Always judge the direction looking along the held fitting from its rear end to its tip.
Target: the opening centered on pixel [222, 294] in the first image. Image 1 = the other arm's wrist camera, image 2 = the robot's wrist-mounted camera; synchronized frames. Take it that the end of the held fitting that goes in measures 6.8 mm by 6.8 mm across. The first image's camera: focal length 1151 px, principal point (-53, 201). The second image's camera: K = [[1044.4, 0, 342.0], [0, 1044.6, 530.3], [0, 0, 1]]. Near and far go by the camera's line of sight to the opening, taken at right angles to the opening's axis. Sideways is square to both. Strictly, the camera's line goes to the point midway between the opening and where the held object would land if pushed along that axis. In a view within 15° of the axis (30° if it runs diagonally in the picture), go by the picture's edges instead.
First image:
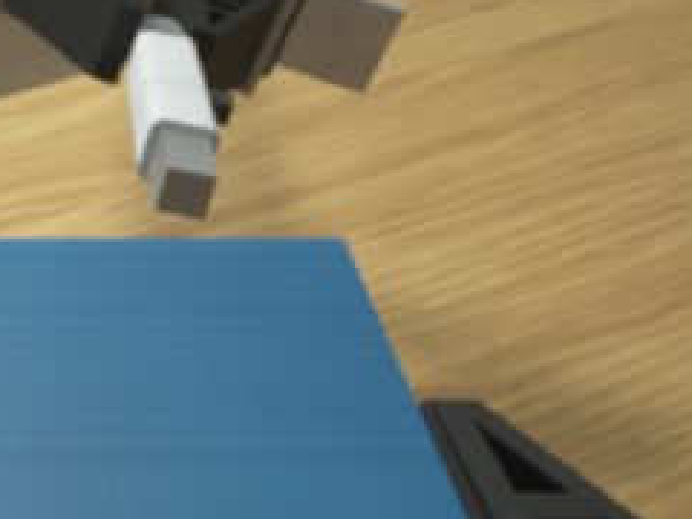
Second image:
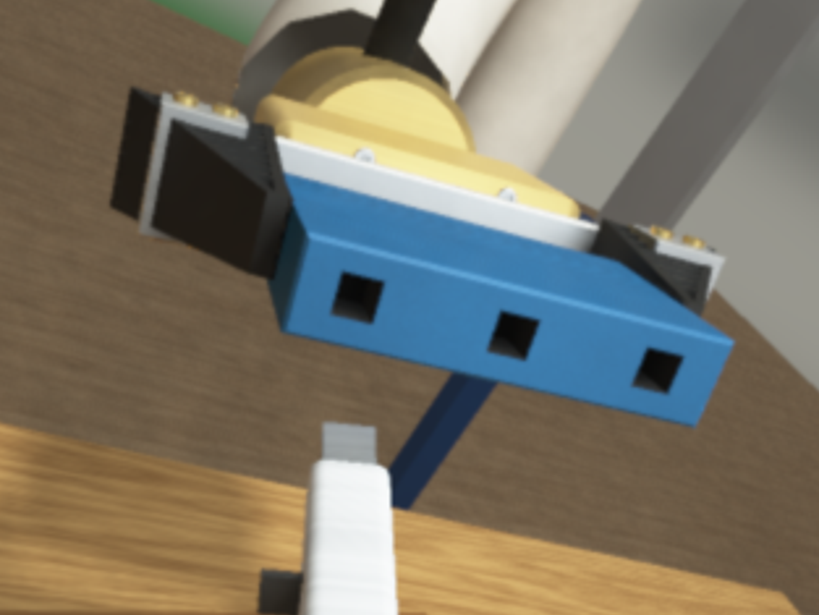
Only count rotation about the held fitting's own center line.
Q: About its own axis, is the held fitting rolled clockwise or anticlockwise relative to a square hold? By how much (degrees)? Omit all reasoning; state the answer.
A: 7° clockwise
